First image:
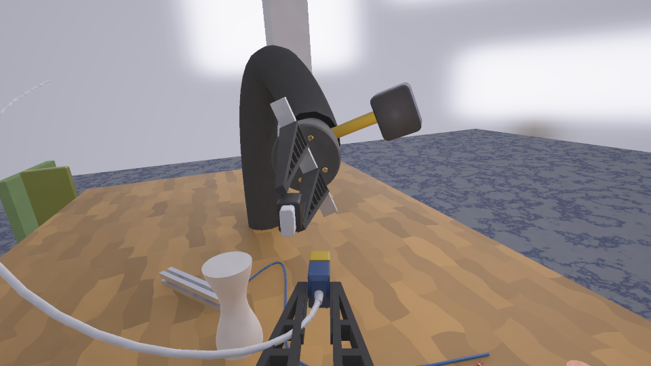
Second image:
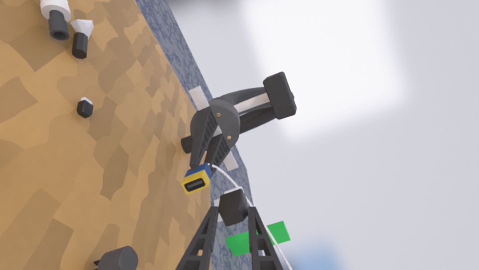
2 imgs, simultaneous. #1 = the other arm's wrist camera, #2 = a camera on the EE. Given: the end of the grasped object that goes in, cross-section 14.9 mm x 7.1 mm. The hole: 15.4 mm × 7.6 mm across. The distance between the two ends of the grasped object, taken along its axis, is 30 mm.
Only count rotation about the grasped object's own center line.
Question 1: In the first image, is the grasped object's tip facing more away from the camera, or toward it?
toward
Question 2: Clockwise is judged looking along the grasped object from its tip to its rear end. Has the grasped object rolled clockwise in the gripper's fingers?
yes
